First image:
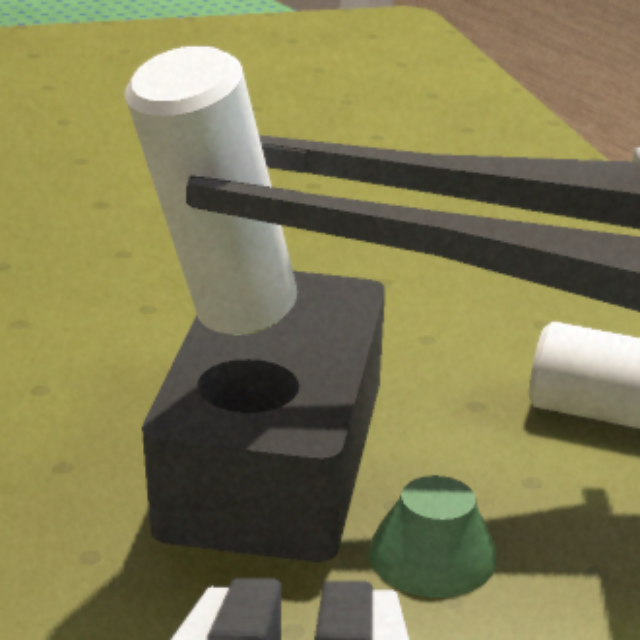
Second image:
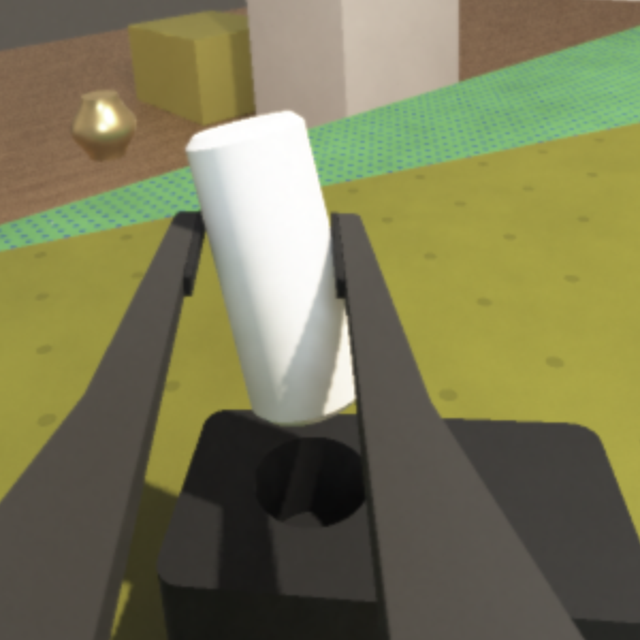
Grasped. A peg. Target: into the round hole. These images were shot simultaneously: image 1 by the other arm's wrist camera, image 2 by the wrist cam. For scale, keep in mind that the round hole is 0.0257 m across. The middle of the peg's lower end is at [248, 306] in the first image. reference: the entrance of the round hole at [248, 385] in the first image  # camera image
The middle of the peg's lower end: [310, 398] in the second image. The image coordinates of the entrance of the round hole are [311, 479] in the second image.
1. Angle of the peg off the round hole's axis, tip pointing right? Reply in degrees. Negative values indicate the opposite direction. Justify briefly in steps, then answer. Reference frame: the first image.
Tip at [248, 306]
50 mm back along its center line: [193, 116]
If it were straight, that would be at [244, 95]
The difference has a component of 51.8 px left
At about 4.72 px/mm, that's 51.8 / 4.72 = 11.0 mm
Its rear end leans asin(11.0 / 50) = 13° that way, so its tip points right
Final answer: 13
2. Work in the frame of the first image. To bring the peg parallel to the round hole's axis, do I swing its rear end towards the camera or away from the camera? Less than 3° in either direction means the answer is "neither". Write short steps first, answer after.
If it were straight, the peg would be seen about 62° from end-on
It's seen about 54° from end-on
Its rear end leans 62 - 54 = 8° towards the camera, so its tip points away from the camera
Final answer: Away
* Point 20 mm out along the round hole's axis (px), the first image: [247, 313]
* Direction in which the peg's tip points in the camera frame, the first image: [0.15, 0.60, 0.78]
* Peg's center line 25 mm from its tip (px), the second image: [282, 285]
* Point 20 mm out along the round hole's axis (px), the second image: [306, 402]
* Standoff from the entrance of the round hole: 21.2 mm
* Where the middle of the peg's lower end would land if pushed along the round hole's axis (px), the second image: [316, 480]
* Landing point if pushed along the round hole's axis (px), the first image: [249, 383]
